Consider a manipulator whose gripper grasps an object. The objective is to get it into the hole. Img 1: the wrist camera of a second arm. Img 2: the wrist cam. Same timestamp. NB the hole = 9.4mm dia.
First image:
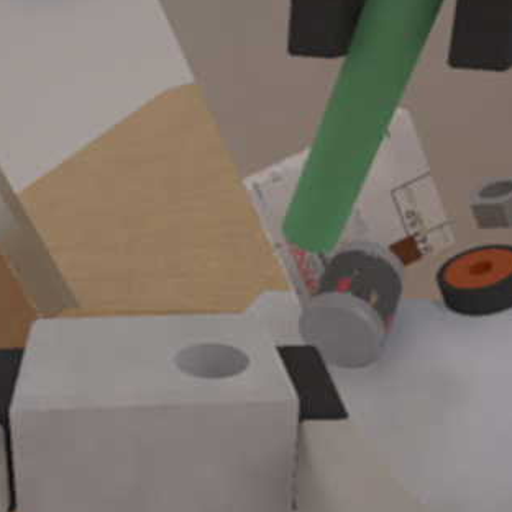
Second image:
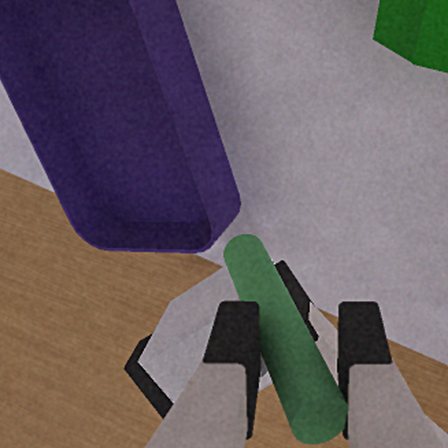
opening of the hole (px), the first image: [211, 360]
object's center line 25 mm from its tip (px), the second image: [274, 318]
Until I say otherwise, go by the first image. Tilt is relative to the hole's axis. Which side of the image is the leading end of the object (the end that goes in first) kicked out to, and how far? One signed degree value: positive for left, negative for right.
14.9°
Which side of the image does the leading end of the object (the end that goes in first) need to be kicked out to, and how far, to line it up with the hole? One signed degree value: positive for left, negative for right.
-14.9°
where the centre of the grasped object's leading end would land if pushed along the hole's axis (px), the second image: [248, 240]
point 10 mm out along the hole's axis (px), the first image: [212, 285]
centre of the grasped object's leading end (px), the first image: [308, 235]
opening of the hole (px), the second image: [250, 362]
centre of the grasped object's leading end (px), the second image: [243, 252]
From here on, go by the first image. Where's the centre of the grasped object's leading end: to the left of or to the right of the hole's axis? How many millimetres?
12.7 mm right
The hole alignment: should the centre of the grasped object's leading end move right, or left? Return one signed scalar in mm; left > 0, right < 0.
12.7
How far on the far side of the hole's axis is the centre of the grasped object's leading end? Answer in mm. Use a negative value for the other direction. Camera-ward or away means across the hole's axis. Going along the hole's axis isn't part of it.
29.1
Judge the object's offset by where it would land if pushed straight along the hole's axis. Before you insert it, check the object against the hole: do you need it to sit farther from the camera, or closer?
Closer
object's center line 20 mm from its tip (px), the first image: [354, 123]
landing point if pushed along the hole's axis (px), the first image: [306, 280]
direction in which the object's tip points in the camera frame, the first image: [-0.21, 0.80, 0.57]
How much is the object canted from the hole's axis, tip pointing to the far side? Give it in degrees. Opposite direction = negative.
15.8
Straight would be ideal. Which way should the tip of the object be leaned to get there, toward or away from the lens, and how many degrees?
Toward the lens, 15.8°
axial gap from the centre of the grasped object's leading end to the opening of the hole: 7.5 mm
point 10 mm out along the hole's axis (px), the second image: [245, 386]
